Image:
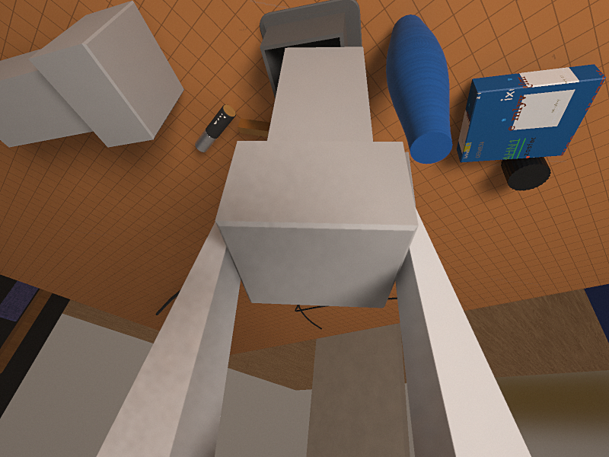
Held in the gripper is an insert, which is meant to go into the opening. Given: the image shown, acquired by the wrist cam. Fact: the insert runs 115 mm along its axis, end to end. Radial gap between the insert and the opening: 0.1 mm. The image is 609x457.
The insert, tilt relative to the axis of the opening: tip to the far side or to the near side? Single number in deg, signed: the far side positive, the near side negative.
-1
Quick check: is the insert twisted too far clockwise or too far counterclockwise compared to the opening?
clockwise
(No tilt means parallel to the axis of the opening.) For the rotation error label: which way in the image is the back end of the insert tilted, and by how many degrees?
Right, 3°
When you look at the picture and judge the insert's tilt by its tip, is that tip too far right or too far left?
The tip is too far left.
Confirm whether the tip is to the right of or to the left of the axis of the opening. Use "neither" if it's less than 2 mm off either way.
right
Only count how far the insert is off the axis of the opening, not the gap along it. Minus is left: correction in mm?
-8.3 mm
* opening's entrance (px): [308, 81]
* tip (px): [323, 84]
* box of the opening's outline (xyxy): [264, 37, 347, 116]
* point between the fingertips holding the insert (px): [318, 204]
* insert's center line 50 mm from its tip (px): [321, 145]
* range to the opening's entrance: 19.1 cm
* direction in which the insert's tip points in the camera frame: [0.06, -0.81, 0.59]
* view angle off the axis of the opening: 29 degrees
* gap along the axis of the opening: 1.5 mm
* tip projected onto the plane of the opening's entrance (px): [323, 82]
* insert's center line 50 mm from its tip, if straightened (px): [315, 143]
